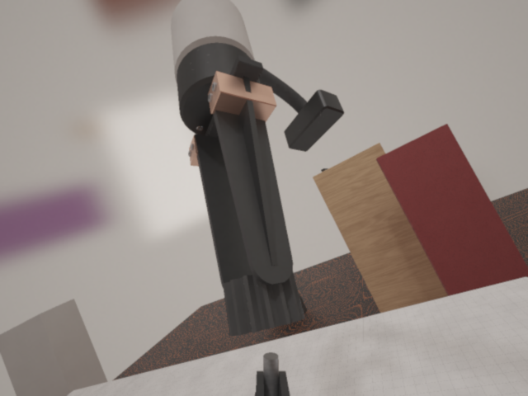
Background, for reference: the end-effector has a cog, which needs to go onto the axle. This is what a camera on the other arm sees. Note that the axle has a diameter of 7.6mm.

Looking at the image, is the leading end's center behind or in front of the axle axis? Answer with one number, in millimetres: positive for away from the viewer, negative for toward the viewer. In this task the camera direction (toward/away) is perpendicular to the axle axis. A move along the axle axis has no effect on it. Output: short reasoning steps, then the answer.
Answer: Leading end at (267, 326), axle at (270, 356)
Gap along the axis ≈ 13.9 mm
Pushed straight on, it lands at (267, 356)
Its miss has a component of 1.0 px toward the viewer
Scale that way ≈ 1.01 px/mm
Offset = 1.0 / 1.01 = 1.0 mm
So: -1.0
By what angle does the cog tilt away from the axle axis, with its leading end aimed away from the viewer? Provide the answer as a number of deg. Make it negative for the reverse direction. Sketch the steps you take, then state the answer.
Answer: If it were straight, the cog would be seen about 71° from end-on
It's seen about 87° from end-on
Its rear end leans 87 - 71 = 16° away from the viewer, so its leading end points toward the viewer
So: -16
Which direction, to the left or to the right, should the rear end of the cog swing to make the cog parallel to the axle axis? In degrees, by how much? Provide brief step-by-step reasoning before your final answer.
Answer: Leading end at (267, 326)
20 mm back along its center line: (259, 285)
If it were straight, that would be at (267, 285)
The difference has a component of 8.1 px to the left
At about 1.92 px/mm, that's 8.1 / 1.92 = 4.2 mm
Its rear end leans asin(4.2 / 20) = 12° that way, so its leading end points to the right
So: 12° right
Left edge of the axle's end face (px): (263, 355)
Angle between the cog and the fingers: 0°
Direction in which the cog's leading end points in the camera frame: [0.21, 0.89, -0.41]
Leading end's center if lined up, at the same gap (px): (270, 326)
